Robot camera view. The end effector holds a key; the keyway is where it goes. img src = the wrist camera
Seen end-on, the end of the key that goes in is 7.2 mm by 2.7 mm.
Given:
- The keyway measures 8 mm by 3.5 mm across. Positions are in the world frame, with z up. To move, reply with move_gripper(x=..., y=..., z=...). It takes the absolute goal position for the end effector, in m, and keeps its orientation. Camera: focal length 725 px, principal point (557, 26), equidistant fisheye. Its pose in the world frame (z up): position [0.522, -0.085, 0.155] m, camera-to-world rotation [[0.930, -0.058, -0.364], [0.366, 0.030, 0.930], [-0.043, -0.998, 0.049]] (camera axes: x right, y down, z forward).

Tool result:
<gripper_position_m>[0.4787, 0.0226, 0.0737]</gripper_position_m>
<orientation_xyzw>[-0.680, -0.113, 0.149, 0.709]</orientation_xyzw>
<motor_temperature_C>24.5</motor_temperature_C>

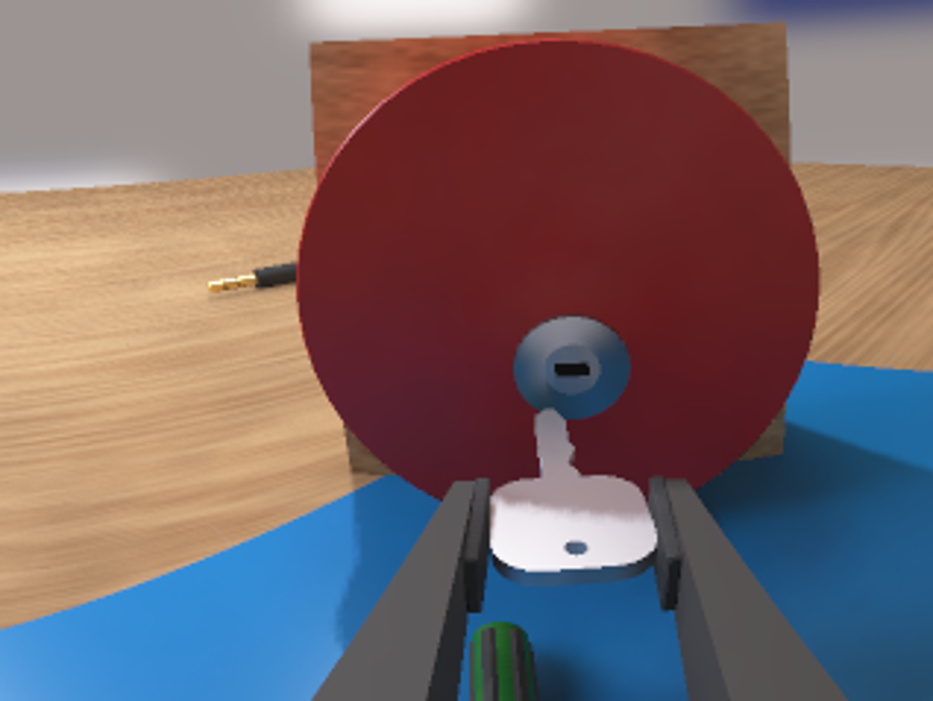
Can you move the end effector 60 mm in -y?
move_gripper(x=0.4787, y=-0.0374, z=0.0737)
